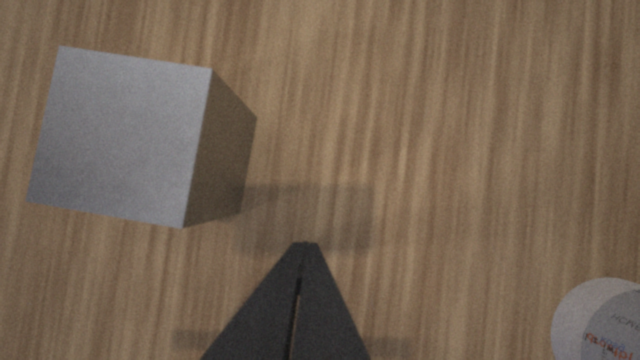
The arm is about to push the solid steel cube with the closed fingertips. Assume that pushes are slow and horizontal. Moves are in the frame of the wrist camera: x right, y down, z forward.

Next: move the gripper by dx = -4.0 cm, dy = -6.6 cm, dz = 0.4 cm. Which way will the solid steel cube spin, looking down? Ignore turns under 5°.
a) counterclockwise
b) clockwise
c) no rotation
a
